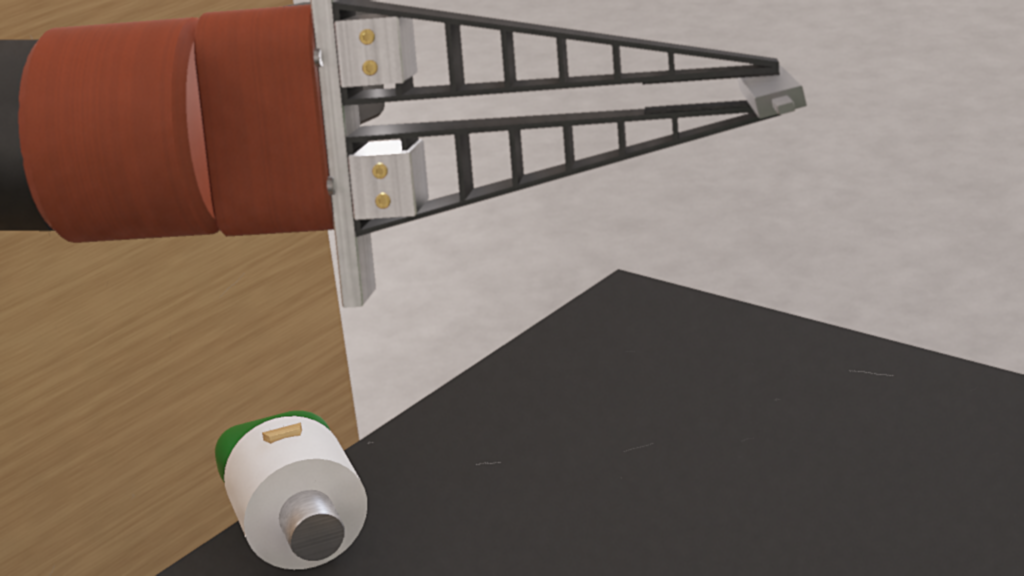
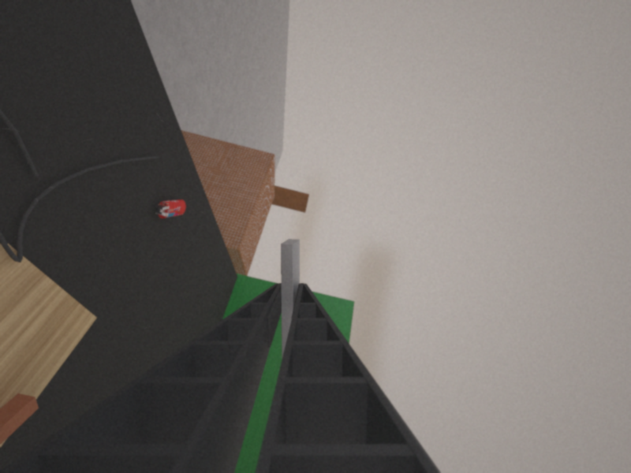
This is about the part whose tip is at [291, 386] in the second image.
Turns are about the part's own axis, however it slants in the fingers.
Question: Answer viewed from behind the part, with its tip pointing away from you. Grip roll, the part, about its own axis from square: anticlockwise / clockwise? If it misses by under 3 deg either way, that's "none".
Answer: Clockwise
